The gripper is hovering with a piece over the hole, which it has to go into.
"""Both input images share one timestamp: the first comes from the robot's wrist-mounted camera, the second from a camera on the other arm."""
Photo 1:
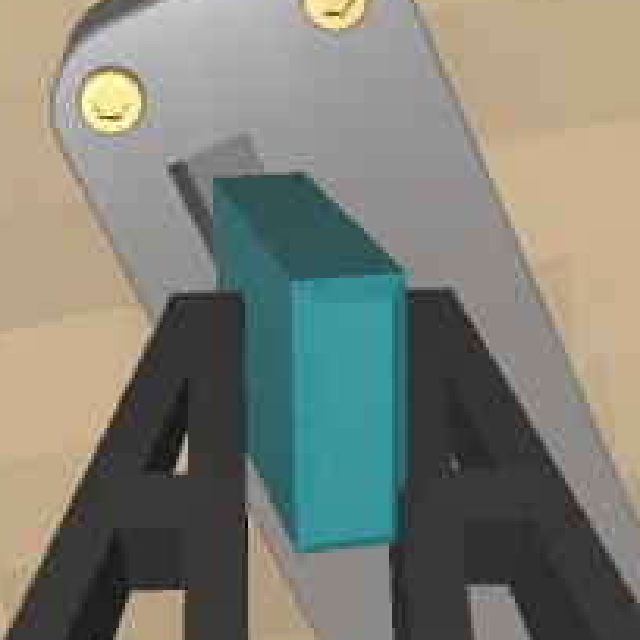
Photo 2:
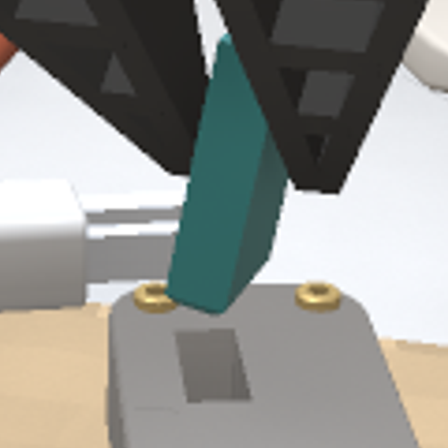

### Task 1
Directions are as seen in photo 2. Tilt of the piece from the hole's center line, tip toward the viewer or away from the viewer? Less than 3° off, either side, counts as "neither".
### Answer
neither
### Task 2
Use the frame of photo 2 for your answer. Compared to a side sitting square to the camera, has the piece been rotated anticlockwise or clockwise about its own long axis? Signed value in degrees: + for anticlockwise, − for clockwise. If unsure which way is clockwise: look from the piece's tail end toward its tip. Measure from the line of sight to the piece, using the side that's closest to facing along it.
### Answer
-12
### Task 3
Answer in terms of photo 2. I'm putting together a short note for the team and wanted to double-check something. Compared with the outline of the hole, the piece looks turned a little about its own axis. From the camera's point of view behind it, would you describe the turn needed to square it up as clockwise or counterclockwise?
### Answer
Counterclockwise
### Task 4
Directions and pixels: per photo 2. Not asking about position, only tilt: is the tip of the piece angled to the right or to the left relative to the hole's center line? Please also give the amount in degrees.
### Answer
left, 9°
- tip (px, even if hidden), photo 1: [257, 281]
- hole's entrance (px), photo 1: [252, 242]
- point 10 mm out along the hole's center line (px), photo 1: [257, 284]
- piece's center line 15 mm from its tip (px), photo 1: [300, 343]
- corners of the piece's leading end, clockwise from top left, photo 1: [226, 188], [284, 184], [287, 370], [232, 374]
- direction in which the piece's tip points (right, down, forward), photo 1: [-0.18, -0.27, 0.94]
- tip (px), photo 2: [216, 285]
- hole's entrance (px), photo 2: [211, 364]
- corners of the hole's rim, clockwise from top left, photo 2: [173, 329], [234, 329], [252, 401], [187, 402]
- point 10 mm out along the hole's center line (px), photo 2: [215, 280]
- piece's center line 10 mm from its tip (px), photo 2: [235, 199]
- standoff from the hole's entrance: 9.4 mm
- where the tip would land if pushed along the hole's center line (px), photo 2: [212, 364]
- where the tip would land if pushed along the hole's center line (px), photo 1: [252, 242]
